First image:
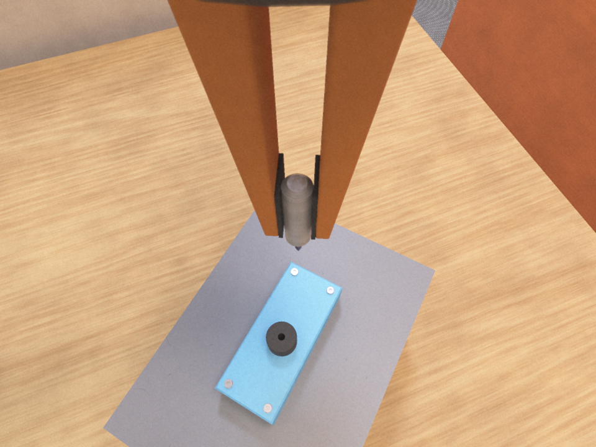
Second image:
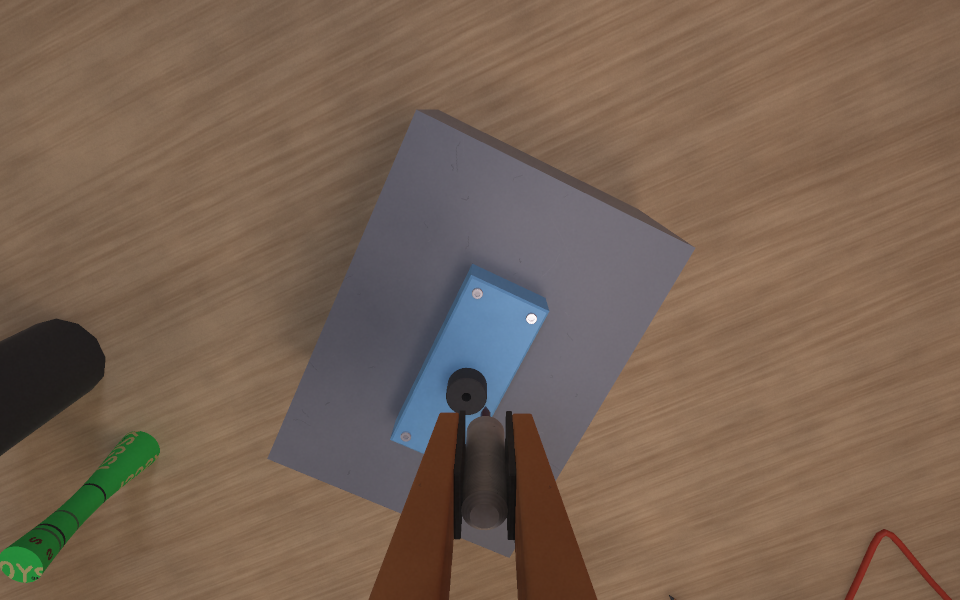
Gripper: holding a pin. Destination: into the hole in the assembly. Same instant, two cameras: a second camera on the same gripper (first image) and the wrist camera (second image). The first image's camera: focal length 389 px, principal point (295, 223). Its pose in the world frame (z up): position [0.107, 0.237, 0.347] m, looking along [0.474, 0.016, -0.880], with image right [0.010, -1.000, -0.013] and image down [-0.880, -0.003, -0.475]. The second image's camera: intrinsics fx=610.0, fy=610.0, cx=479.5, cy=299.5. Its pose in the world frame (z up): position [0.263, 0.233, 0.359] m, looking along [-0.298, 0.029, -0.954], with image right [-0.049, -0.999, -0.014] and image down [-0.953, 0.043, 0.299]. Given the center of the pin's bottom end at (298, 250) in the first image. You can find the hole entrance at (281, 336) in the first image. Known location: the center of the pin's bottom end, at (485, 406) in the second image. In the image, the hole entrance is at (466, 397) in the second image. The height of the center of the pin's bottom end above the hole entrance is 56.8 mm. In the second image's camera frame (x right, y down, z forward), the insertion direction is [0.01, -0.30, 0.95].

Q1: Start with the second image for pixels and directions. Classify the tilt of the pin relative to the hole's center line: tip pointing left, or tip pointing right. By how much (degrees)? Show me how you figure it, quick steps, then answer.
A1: Tip at (485, 406)
50 mm back along its center line: (484, 510)
If it were straight, that would be at (484, 510)
The difference has a component of 0.0 px left
At about 4.45 px/mm, that's 0.0 / 4.45 = 0.0 mm
Its rear end leans asin(0.0 / 50) = 0° that way
=> 0°
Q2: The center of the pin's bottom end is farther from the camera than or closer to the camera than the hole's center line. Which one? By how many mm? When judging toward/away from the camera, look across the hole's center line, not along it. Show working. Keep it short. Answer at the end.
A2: The second image: tip at (485, 406), hole at (466, 397)
The first image: tip at (298, 250), hole at (281, 336)
Let g be the gap along the axis, d the offset away from the second image's camera, and s the offset to the right in the second image
s ≈ 6.9 mm
In the second image it looks 2.4 mm out along the axis: 0.45 g + 0.89 d - 0.03 s = 2.4
In the first image it looks 33.5 mm out along the axis: 0.21 g - 0.92 d - 0.32 s = 33.5
Solving: g = 56.9 mm, d = -25.8 mm
=> Closer, 25.8 mm
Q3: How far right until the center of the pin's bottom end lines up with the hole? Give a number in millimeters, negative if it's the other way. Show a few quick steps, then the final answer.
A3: Tip at (485, 406), hole at (466, 397)
Gap along the axis ≈ 56.8 mm
Pushed straight in, it lands at (486, 339)
Its miss has a component of 17.3 px right
Scale that way ≈ 2.51 px/mm
Offset = 17.3 / 2.51 = 6.9 mm
=> -6.9
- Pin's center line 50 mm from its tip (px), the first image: (297, 186)
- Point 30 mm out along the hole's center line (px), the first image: (278, 322)
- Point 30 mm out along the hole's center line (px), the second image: (463, 435)
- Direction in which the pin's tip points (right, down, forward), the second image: [0.01, -0.30, 0.95]
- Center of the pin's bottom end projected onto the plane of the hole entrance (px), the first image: (299, 292)
